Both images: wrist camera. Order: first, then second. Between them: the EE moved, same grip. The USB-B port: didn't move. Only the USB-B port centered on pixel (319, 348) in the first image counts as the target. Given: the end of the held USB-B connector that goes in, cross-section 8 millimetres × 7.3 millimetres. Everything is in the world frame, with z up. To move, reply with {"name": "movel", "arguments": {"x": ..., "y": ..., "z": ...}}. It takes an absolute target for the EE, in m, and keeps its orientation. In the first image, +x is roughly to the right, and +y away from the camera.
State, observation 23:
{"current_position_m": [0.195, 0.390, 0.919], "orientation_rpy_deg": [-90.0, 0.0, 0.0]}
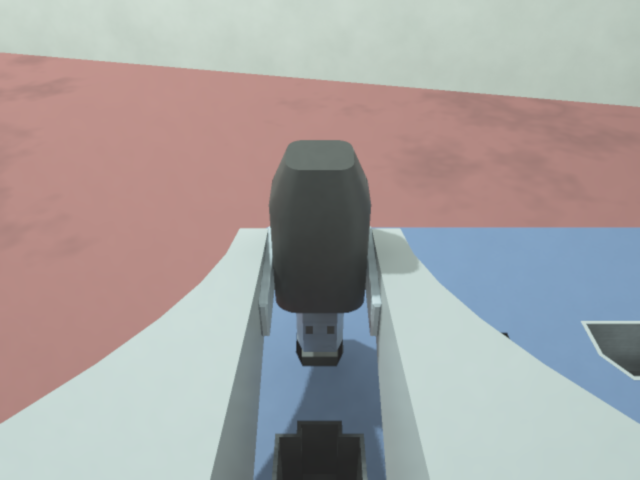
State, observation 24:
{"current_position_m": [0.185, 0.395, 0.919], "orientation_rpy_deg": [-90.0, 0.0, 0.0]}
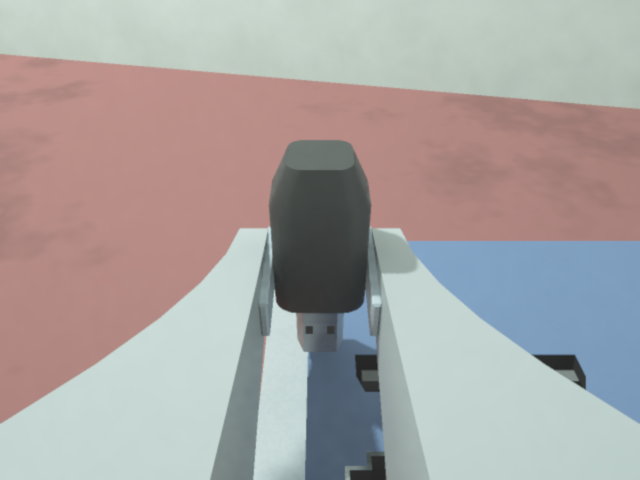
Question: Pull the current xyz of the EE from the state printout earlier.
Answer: [0.185, 0.395, 0.919]
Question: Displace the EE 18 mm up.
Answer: {"name": "movel", "arguments": {"x": 0.185, "y": 0.395, "z": 0.937}}
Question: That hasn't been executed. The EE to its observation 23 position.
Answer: {"name": "movel", "arguments": {"x": 0.195, "y": 0.390, "z": 0.919}}
